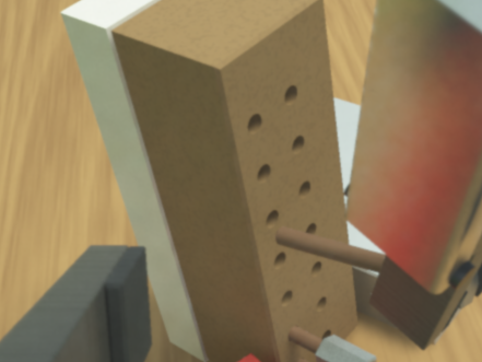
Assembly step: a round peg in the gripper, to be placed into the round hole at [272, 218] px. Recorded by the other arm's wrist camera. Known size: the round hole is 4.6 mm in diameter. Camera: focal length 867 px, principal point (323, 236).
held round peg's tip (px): (280, 235)
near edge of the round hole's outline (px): (267, 216)
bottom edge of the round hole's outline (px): (268, 227)
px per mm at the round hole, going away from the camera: 2.3
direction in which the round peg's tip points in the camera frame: [-0.84, -0.23, 0.49]
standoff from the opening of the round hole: 6.7 mm
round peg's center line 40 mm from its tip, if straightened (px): (426, 303)
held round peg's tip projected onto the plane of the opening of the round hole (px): (258, 225)
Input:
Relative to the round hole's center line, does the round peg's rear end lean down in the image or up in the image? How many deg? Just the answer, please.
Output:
up, 7.8 deg
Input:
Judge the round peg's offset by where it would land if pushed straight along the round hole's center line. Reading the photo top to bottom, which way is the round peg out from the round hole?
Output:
Toward the bottom
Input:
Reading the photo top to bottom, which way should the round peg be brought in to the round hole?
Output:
Toward the top
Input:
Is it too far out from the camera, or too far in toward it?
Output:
Too far in toward the camera, 4.3 mm.
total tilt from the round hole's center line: 7.8 deg
